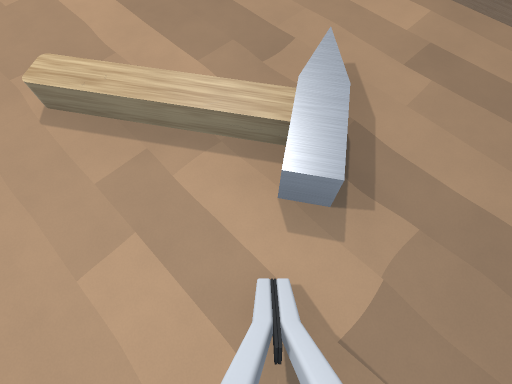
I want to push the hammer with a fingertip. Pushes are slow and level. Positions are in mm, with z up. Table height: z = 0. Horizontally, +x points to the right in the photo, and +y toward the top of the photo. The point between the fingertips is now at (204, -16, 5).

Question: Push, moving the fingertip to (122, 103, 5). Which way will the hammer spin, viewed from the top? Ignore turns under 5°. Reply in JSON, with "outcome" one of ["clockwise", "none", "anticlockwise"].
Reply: {"outcome": "clockwise"}

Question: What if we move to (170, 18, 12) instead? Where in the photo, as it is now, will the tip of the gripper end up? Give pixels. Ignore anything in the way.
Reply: (202, 214)

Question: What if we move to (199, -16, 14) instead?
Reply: (261, 282)
